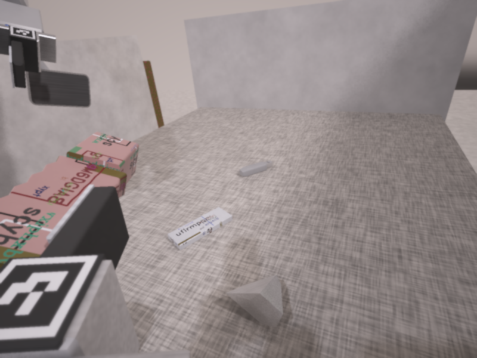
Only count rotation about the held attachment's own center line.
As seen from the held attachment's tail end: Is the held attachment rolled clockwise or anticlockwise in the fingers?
clockwise

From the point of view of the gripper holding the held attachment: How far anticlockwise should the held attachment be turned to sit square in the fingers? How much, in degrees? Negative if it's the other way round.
+18.1

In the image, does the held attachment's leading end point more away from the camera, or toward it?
away
